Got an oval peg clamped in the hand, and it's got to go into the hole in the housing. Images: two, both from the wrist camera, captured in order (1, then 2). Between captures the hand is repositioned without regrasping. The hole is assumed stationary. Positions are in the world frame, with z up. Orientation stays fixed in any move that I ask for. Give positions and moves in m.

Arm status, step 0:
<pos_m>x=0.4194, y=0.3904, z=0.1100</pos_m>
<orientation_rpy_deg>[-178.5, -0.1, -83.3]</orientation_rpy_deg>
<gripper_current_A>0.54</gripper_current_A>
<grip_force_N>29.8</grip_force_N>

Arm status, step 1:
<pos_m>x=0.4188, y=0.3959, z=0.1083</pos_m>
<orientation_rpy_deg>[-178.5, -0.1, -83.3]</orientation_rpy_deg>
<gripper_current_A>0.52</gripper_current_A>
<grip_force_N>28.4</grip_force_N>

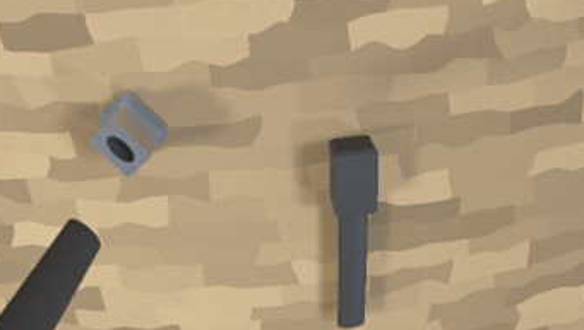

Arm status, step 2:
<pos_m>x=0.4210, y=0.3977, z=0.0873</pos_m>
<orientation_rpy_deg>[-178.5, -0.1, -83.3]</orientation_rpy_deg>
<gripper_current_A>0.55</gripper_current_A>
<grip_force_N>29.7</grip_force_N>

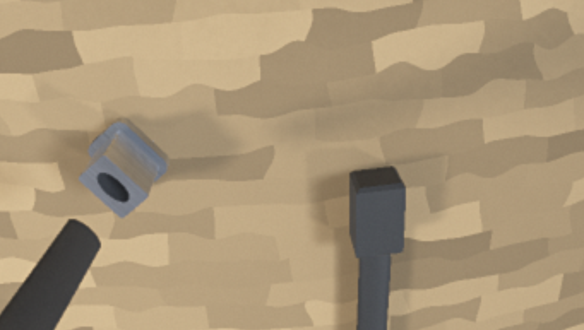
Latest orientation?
[-178.5, -0.1, -83.3]

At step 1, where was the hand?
x=0.4188, y=0.3959, z=0.1083
